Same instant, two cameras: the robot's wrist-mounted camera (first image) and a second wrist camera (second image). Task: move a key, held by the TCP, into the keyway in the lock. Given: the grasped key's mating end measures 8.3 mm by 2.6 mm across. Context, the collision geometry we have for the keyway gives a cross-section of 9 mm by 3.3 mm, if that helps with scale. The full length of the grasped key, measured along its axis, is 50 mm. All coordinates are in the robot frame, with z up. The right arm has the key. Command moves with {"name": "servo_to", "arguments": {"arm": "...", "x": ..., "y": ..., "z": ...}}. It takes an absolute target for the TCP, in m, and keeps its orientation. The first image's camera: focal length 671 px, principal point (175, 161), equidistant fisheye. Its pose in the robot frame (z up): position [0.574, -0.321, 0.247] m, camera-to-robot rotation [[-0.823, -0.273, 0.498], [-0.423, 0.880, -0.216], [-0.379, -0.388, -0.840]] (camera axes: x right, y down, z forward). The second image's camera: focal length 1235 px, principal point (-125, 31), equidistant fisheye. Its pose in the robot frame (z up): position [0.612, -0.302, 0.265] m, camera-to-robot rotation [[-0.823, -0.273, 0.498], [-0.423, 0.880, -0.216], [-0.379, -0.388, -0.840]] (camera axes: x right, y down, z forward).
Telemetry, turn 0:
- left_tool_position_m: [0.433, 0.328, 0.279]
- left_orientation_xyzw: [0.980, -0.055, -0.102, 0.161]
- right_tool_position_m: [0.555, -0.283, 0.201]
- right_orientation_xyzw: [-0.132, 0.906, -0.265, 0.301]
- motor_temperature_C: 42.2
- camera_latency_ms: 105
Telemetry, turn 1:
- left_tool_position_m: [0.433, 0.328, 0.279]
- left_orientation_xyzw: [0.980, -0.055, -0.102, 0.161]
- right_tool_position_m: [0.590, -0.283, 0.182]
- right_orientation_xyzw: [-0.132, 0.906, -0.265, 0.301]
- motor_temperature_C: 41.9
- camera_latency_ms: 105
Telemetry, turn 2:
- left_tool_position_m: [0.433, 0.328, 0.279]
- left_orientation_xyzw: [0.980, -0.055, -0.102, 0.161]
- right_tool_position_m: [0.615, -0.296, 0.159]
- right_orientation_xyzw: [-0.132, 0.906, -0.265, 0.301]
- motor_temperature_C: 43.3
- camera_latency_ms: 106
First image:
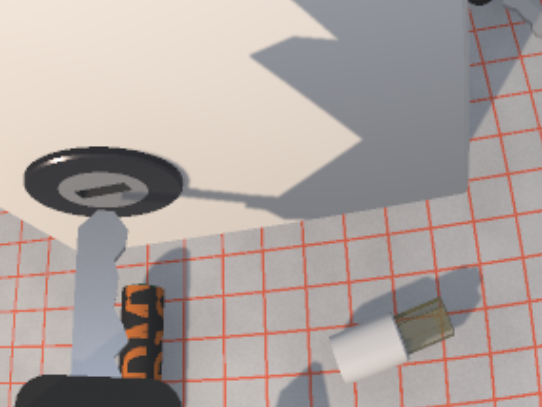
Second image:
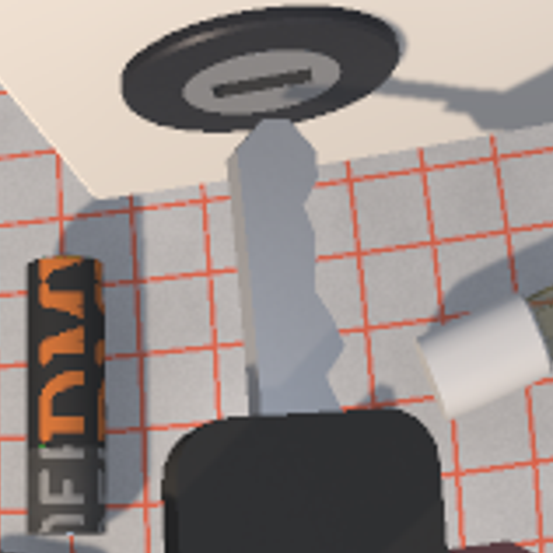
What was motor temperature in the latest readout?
43.3 C

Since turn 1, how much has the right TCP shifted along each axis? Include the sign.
[0.025, -0.013, -0.023]

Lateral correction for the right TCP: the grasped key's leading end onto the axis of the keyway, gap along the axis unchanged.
{"name": "servo_to", "arguments": {"arm": "right", "x": 0.615, "y": -0.296, "z": 0.160}}

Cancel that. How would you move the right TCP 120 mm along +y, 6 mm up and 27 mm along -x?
{"name": "servo_to", "arguments": {"arm": "right", "x": 0.588, "y": -0.176, "z": 0.165}}
